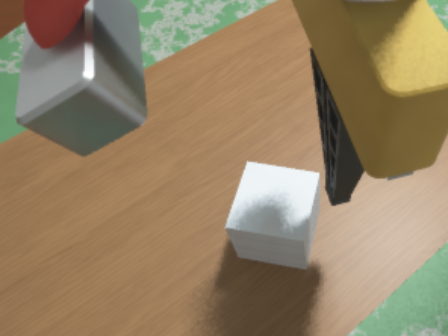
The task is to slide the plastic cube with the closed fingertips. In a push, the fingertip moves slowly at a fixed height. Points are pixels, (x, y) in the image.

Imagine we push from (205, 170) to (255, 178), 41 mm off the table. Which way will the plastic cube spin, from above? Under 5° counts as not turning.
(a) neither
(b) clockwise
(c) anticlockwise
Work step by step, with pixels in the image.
In the image, it goes mostly right.
The center of mass is at (277, 216). Projected to the push's height, it's at (275, 206).
The push's line passes above the center of mass.
Pushing right, above the center of mass, turns it clockwise.
Answer: b
